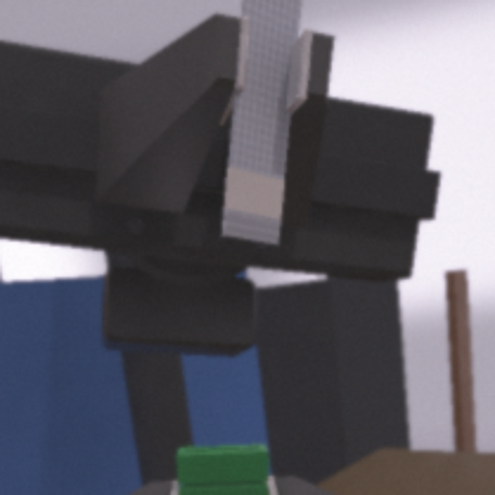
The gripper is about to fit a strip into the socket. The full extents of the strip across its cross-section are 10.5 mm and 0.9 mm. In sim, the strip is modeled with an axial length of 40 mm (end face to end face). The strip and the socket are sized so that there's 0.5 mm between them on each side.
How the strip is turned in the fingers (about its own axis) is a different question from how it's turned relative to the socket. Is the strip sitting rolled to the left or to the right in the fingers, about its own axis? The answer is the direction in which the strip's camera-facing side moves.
Right
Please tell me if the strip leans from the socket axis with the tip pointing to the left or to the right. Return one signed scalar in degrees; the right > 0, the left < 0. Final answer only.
-7
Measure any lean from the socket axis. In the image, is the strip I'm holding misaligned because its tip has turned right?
No
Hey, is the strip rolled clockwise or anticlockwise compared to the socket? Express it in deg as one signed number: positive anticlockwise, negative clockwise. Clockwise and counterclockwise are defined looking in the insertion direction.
33
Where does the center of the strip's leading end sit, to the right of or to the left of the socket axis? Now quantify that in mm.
Right, 6 mm
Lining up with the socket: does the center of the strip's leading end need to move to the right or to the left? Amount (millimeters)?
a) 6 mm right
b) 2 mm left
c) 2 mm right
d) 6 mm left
d
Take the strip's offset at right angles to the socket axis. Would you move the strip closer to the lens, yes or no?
Yes
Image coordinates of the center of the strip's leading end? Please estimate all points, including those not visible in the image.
[250, 240]
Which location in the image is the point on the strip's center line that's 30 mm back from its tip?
[269, 34]
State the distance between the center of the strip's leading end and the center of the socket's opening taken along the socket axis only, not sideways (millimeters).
33 mm
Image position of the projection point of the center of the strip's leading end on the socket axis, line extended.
[214, 237]
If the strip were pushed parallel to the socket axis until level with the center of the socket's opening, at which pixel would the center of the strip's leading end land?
[256, 440]
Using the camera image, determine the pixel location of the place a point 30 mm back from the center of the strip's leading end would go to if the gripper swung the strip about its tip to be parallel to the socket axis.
[245, 32]
